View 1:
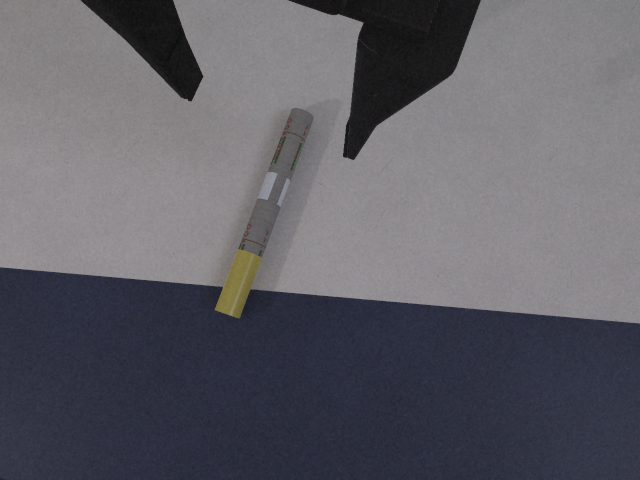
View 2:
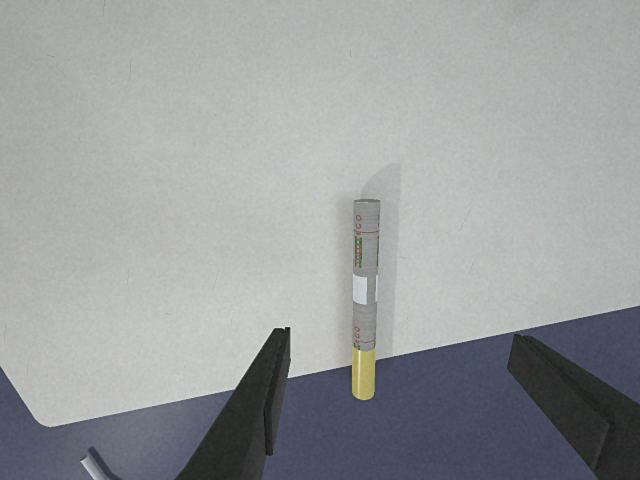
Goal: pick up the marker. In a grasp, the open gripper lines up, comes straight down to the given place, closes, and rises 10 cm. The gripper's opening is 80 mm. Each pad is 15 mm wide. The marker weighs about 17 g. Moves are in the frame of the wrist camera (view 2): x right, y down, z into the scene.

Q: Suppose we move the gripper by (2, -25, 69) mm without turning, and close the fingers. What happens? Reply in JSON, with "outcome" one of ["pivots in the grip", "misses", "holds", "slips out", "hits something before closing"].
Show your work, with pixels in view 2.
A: Open fingertips: (305, 262) and (438, 265)
Their height above the table: 19 mm
Way in: clear.
Between the pads: nothing. They close 3 mm short of it.
Answer: {"outcome": "misses"}

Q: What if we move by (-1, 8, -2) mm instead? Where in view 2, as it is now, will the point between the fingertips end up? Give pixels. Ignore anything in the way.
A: (396, 370)

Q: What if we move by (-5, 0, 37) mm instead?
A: (367, 319)

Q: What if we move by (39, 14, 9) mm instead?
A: (489, 373)

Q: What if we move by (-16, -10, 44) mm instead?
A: (344, 297)
